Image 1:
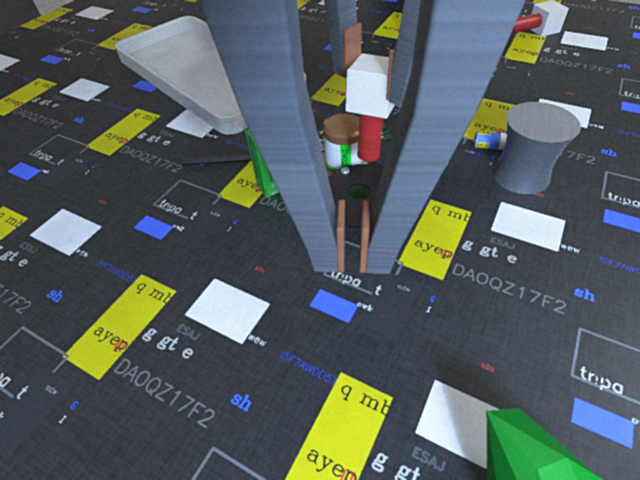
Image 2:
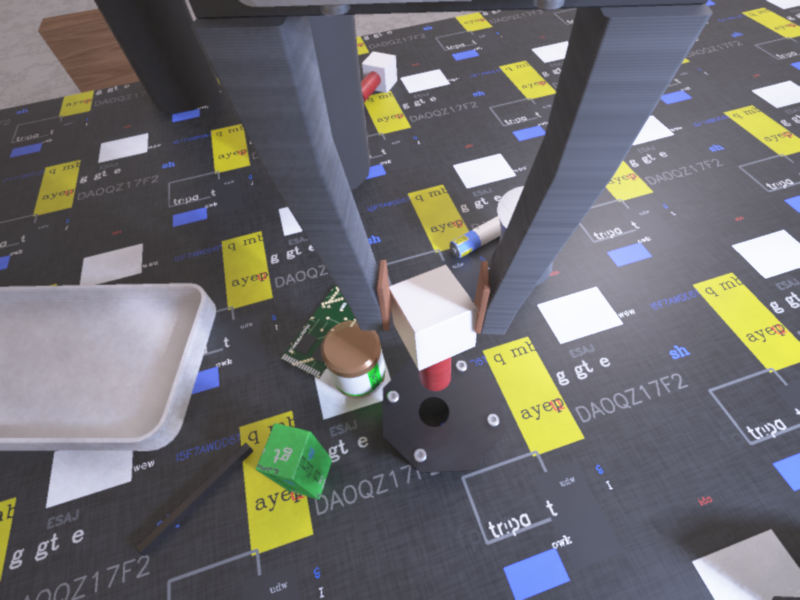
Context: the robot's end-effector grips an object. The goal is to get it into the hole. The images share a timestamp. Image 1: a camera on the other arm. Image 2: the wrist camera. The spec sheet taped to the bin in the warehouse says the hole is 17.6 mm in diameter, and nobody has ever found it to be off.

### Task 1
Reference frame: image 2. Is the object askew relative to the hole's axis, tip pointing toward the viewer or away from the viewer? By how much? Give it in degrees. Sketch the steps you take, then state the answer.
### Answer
If it were straight, the object would be seen about 23° from end-on
It's seen about 29° from end-on
Its upper end leans 29 - 23 = 6° away from the viewer, so its tip points toward the viewer
=> Toward, 6°
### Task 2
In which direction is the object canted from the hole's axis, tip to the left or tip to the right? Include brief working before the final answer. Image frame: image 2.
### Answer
Tip at (435, 377)
50 mm back along its center line: (432, 319)
If it were straight, that would be at (437, 329)
The difference has a component of 5.6 px to the left
At about 2.36 px/mm, that's 5.6 / 2.36 = 2.4 mm
Its upper end leans asin(2.4 / 50) = 3° that way, so its tip points to the right
=> Right
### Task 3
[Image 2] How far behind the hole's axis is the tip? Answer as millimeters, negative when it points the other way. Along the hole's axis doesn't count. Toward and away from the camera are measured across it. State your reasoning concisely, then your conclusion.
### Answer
Image 2: tip at (435, 377), hole at (433, 411)
Image 1: tip at (368, 155), hole at (359, 191)
Let g be the gap along the axis, d the offset away from image 2's camera, and s the offset to the right in image 2
s ≈ -0.2 mm
In image 2 it looks 17.5 mm out along the axis: 0.32 g + 0.95 d = 17.5
In image 1 it looks 25.6 mm out along the axis: 0.73 g + 0.47 d - 0.5 s = 25.6
Solving: g = 29.5 mm, d = 8.5 mm
=> 8.5
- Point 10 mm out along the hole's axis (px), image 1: (359, 181)
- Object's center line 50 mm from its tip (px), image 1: (373, 88)
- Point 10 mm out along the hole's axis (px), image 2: (434, 405)
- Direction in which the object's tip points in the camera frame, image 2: [0.09, 0.63, 0.77]
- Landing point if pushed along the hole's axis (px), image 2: (434, 397)
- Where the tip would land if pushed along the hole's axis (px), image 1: (366, 185)
